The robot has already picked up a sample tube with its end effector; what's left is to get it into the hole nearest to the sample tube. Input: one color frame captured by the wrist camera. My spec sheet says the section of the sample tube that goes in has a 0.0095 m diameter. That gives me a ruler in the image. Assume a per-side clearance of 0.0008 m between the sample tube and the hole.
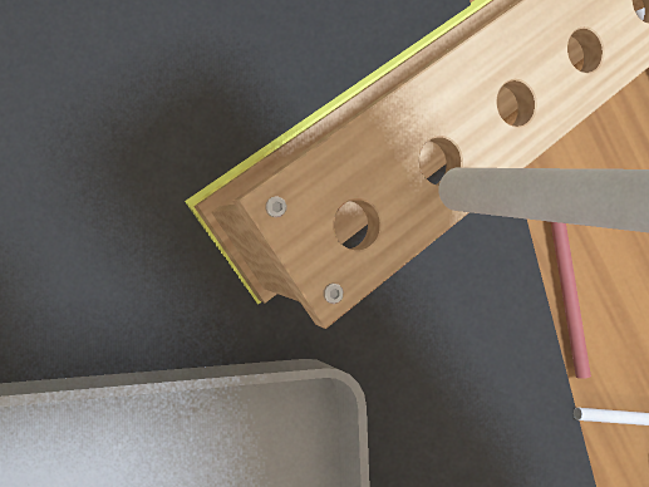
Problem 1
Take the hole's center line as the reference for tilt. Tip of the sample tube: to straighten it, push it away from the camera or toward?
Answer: Away
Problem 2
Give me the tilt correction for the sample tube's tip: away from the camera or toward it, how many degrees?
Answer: Away from the camera, 2.4°
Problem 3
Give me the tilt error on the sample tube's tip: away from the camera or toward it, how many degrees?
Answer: Toward the camera, 2.4°
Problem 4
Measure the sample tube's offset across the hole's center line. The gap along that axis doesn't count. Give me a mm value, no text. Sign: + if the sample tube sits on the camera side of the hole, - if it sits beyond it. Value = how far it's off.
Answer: 1.6
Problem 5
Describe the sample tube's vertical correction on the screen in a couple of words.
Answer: Move it up
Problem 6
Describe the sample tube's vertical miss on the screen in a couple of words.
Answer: Too far down
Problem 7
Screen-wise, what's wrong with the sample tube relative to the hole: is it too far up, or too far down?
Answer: It's too far down on the screen.
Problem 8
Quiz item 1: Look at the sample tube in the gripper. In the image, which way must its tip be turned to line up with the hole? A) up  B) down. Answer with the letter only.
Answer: B
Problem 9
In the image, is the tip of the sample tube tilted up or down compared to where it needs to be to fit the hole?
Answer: up
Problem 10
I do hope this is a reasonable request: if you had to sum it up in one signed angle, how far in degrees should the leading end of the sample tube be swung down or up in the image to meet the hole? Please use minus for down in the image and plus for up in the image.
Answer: -5.3°
